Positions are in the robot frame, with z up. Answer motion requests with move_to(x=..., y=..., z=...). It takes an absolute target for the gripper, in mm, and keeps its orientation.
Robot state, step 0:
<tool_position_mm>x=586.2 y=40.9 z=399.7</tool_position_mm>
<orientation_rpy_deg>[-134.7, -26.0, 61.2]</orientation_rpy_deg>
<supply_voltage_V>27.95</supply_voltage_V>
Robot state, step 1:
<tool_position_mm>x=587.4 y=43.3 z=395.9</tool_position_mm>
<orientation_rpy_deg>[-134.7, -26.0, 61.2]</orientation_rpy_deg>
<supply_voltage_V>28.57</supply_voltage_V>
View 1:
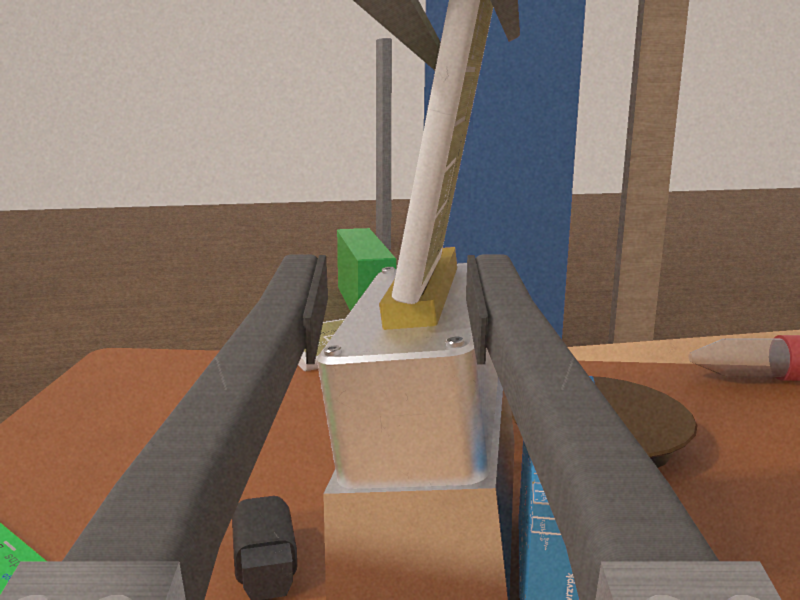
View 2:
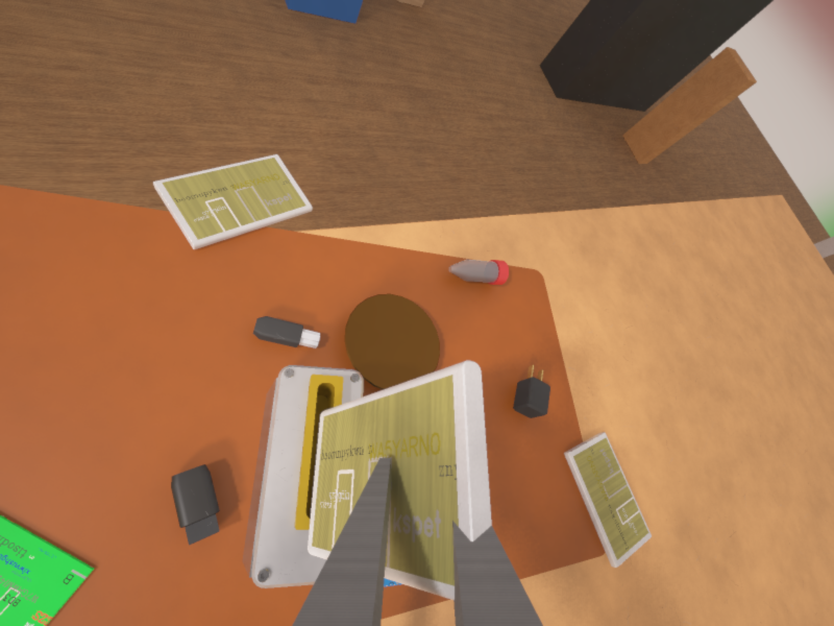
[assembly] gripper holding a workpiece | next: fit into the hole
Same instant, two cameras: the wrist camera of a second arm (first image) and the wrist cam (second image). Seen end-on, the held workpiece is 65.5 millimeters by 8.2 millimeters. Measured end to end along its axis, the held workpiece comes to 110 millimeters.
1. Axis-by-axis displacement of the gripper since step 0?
x=1.2 y=2.4 z=-3.8
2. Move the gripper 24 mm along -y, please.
move_to(x=587.4, y=19.3, z=395.9)
